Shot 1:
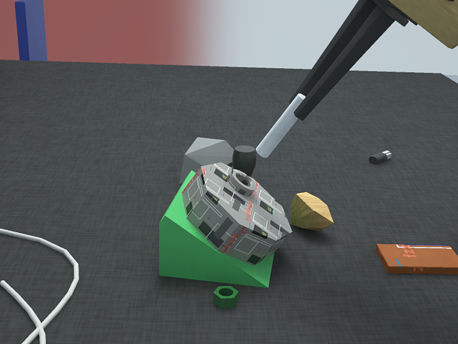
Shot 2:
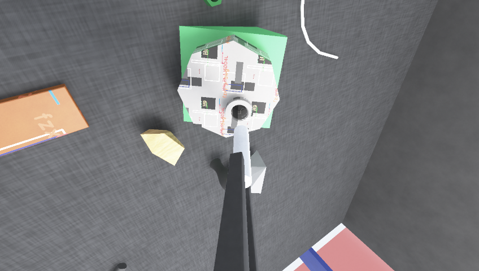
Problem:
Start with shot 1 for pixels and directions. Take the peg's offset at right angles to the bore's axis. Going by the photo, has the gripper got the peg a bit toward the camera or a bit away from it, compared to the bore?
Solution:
A bit away from the camera, 3 mm.
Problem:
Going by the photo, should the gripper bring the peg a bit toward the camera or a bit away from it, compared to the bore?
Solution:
A bit toward the camera, 3 mm.
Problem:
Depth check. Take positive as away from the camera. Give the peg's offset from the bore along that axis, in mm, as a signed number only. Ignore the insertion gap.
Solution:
+3
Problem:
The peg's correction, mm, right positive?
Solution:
3 mm
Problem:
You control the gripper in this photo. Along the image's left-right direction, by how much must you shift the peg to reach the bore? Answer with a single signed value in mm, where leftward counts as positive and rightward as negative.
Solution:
-3 mm
